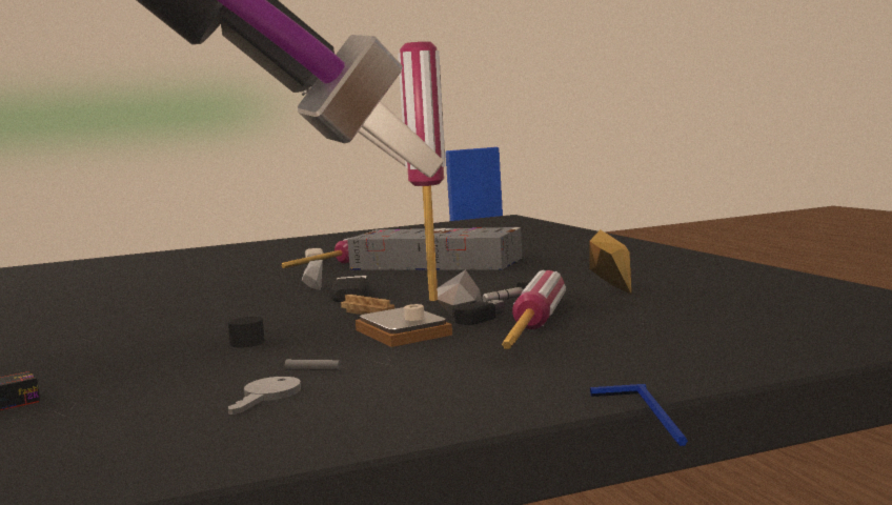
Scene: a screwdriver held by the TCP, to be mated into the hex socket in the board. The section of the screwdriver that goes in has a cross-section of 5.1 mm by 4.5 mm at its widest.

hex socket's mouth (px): [413, 306]
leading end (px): [433, 300]
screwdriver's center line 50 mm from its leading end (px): [428, 215]
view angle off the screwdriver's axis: 76°
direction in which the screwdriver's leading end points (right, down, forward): [0.06, 0.98, 0.18]
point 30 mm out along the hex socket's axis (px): [410, 255]
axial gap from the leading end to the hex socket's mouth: 2 mm
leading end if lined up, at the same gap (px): [413, 303]
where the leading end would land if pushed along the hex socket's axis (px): [433, 302]
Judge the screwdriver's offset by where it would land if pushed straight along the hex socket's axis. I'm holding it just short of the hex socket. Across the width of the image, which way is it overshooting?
To the right.
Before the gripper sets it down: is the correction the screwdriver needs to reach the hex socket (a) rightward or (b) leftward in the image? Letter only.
b
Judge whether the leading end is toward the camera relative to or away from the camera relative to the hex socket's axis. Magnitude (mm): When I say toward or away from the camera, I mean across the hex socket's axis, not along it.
Unclear from this view: probably between 2 mm away and 14 mm away. A closer look or another angle would help.
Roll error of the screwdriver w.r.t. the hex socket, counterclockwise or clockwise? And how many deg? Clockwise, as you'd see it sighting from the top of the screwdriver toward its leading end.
Can't tell exactly from this view: probably between 39° clockwise and 17° counterclockwise. A closer look or another angle would help.
